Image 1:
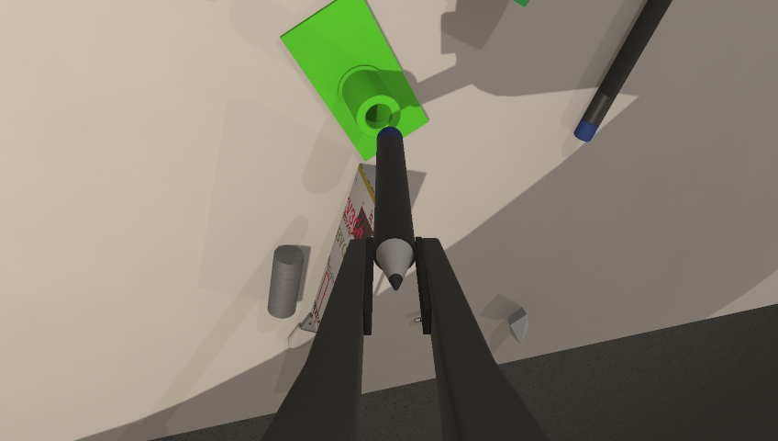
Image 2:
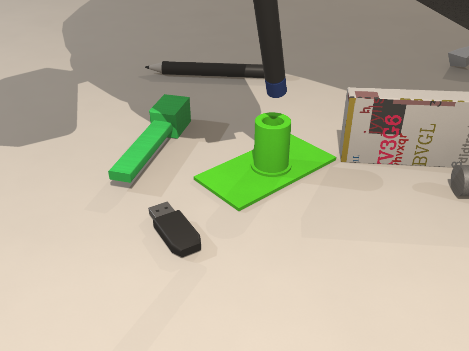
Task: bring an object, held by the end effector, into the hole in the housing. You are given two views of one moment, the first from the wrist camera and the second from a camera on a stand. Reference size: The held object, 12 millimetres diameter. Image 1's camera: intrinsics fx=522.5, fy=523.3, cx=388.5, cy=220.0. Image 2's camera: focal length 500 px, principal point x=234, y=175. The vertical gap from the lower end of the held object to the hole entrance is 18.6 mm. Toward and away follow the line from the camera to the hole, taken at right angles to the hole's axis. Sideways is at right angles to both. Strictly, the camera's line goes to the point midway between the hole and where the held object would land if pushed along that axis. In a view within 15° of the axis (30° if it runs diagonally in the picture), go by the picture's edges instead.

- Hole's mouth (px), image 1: x=379, y=117
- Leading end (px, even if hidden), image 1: x=389, y=138
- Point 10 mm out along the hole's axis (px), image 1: x=384, y=126
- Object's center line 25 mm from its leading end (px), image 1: x=390, y=156
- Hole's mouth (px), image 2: x=273, y=120
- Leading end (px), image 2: x=276, y=92
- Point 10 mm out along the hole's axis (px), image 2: x=273, y=105
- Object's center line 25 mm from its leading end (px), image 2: x=272, y=59
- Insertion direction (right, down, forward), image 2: [0.00, 0.83, 0.55]
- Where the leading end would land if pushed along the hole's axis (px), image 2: x=275, y=120
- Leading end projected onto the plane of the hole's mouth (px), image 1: x=378, y=120

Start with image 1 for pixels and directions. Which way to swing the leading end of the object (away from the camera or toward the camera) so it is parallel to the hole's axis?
Toward

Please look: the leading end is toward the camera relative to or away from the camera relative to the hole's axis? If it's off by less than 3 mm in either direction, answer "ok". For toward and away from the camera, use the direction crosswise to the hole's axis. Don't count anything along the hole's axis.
ok

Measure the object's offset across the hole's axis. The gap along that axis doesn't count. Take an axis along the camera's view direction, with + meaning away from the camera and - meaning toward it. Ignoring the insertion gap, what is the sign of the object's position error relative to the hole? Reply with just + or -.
+

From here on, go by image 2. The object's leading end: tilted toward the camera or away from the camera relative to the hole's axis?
Away
